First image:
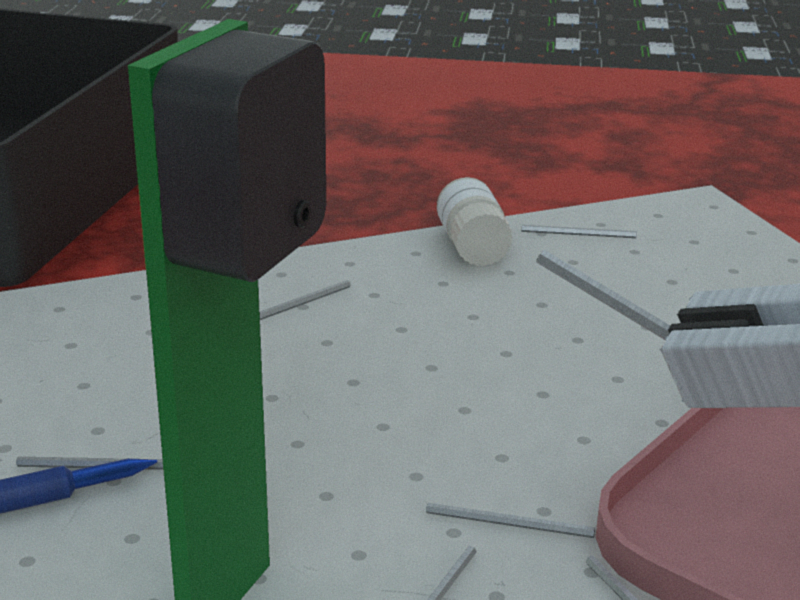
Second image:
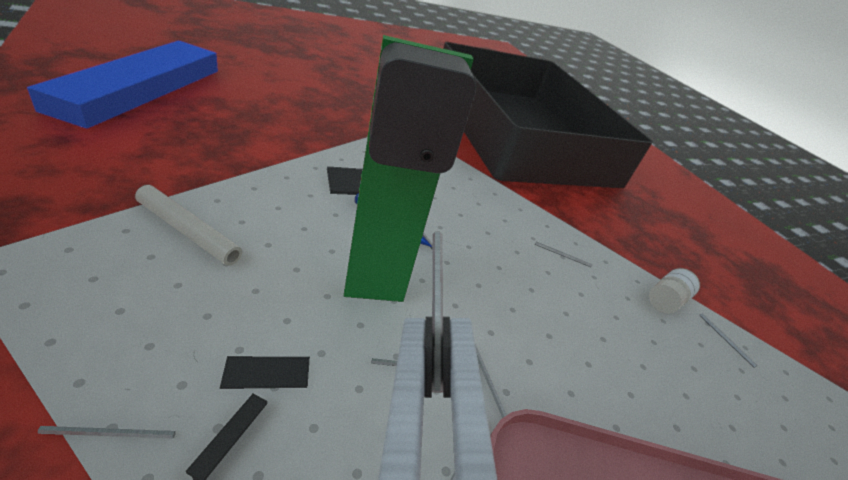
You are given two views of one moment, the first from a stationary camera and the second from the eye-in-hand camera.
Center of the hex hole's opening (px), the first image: [305, 214]
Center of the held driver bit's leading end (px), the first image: [539, 255]
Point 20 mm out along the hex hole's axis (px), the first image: [386, 231]
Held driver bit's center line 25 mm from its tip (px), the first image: [644, 319]
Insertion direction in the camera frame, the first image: [-0.91, -0.21, 0.36]
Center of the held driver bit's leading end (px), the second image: [437, 233]
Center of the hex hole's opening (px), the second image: [427, 156]
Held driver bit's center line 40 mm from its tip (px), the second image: [437, 355]
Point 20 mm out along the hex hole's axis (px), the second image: [431, 182]
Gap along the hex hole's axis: 5.57 cm
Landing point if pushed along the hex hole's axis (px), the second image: [424, 150]
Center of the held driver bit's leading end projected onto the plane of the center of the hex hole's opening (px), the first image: [301, 206]

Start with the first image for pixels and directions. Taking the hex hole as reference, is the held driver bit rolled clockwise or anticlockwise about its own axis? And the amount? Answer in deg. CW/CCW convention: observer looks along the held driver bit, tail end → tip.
Hard to tell from this view: probably between 1 degree clockwise and 29 degrees anticlockwise. A closer look or another angle would help.

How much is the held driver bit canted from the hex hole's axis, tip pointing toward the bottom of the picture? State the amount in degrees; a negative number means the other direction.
-19

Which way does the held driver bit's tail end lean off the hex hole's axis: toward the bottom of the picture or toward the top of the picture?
Down

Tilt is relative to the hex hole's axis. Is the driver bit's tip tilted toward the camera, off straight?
Yes.

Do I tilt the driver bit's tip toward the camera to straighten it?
No.

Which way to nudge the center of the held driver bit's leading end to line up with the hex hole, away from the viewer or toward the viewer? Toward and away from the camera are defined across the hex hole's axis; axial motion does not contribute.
Away

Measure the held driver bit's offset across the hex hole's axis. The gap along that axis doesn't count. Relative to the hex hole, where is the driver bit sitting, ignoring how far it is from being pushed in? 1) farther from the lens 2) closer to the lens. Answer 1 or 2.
2
